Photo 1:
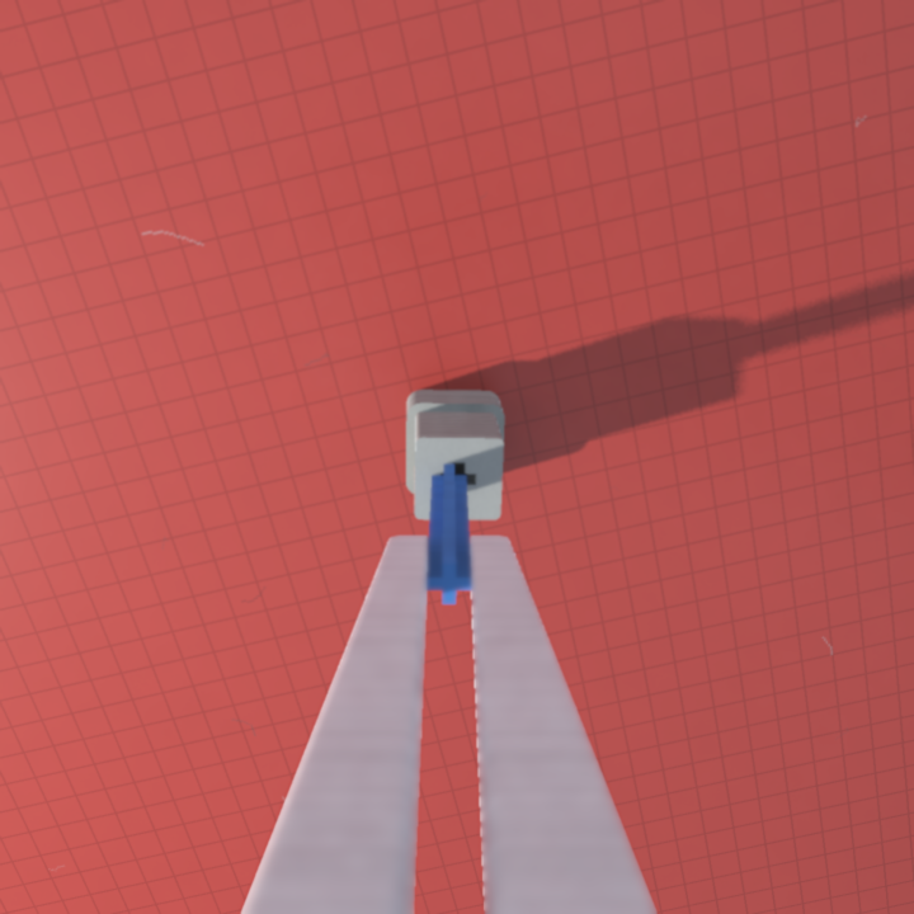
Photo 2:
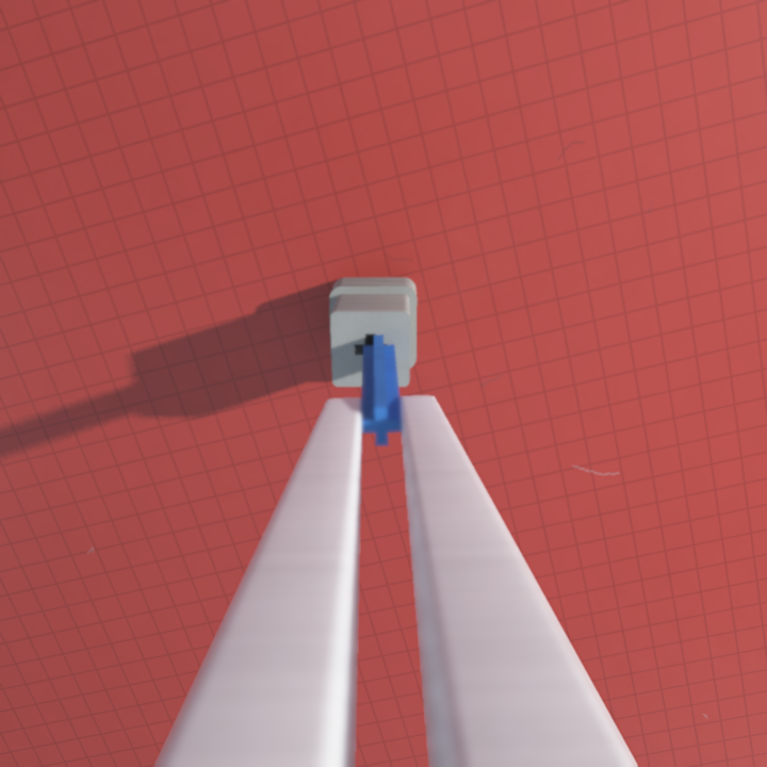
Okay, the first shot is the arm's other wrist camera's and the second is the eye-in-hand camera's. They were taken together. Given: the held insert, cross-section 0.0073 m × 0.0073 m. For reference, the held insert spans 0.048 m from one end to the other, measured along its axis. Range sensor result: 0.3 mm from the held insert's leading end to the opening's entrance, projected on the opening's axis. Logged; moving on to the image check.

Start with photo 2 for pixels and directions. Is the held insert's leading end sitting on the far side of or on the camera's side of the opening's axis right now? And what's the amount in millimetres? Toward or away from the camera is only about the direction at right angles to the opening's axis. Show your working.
Photo 2: tip at (379, 349), opening at (370, 349)
Photo 1: tip at (449, 480), opening at (458, 479)
Let g be the gap along the axis, d the offset away from photo 2's camera, and s the offset to the right in photo 2
s ≈ 2.0 mm
In photo 2 it looks -0.3 mm out along the axis: 0.28 g + 0.96 d - 0.02 s = -0.3
In photo 1 it looks -0.1 mm out along the axis: 0.35 g - 0.9 d - 0.25 s = -0.1
Solving: g = 0.3 mm, d = -0.3 mm
Answer: 0.3 mm to the camera's side

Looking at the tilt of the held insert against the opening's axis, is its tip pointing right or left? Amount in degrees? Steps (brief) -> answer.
Tip at (379, 349)
30 mm back along its center line: (380, 392)
If it were straight, that would be at (374, 392)
The difference has a component of 5.6 px right
At about 5.06 px/mm, that's 5.6 / 5.06 = 1.1 mm
Its back end leans asin(1.1 / 30) = 2° that way, so its tip points left
Answer: 2° left

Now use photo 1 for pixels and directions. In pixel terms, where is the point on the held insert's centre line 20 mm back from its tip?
(449, 517)

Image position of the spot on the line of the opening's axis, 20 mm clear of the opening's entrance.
(463, 516)

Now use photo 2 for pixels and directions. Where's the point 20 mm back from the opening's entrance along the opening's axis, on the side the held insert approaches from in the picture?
(366, 376)

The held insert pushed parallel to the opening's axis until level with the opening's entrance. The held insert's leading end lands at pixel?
(379, 349)

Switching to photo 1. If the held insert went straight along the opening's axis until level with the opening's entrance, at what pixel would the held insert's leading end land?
(449, 479)
